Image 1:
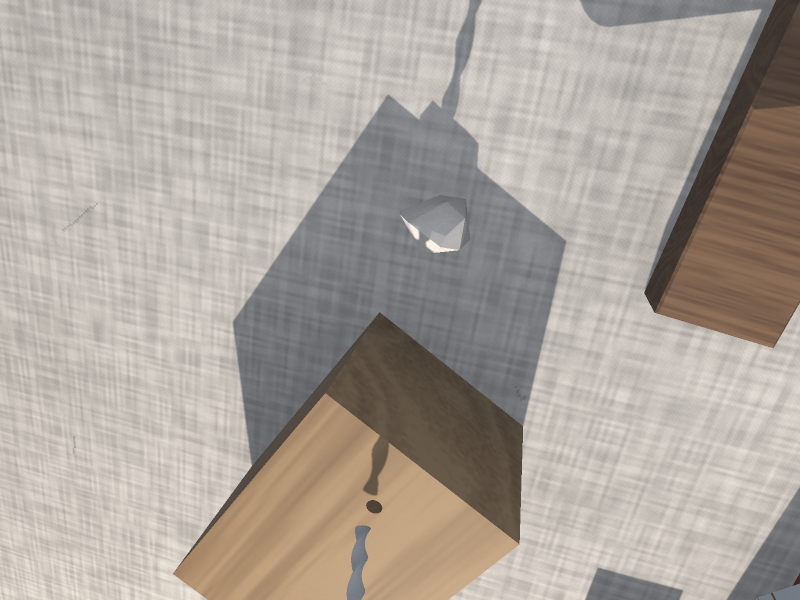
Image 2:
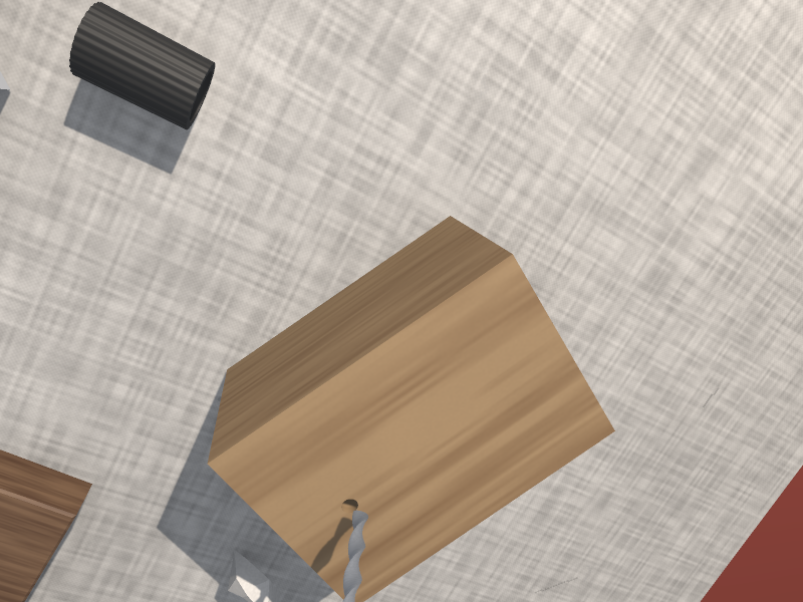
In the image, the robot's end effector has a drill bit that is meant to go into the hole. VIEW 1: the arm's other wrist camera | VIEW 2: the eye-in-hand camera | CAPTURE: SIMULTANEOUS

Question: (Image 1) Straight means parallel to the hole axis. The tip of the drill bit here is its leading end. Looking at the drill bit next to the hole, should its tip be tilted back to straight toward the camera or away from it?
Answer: Its tip should be tilted back toward the camera.
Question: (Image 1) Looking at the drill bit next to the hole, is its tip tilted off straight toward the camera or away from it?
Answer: Its tip is tilted off away from the camera.
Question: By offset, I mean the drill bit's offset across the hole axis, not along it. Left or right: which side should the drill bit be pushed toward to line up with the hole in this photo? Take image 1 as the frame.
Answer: right
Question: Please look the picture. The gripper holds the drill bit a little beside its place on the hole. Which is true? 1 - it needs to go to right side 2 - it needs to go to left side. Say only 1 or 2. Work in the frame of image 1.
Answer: 1
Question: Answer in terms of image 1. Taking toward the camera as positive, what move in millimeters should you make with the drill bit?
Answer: 2.1 mm
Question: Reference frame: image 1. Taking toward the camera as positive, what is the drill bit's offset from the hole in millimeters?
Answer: -2.1 mm
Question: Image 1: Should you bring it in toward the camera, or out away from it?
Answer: In toward the camera
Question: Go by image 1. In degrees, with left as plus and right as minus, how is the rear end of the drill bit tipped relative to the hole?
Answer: -10.1°
